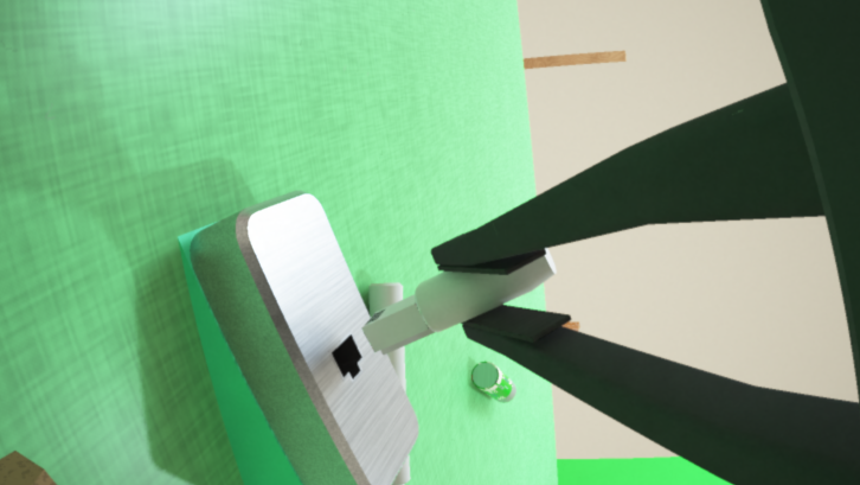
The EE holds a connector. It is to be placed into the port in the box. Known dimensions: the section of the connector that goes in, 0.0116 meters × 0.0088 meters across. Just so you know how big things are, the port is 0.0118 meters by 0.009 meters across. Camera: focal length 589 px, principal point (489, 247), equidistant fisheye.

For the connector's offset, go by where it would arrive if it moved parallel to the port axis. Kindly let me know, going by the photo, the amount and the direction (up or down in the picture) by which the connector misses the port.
Up, 3.5 mm
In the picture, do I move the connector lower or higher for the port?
Move it lower in the picture.
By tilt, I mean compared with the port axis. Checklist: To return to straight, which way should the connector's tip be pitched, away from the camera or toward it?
The tip should be pitched 4° away from the camera.
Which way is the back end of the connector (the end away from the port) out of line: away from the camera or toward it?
Away from the camera
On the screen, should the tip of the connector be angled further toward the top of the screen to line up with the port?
Yes
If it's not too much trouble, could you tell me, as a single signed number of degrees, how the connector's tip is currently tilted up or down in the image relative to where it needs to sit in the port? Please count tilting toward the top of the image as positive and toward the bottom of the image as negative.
-6°
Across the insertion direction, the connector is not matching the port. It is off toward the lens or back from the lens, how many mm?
Back from the lens, 0.9 mm.
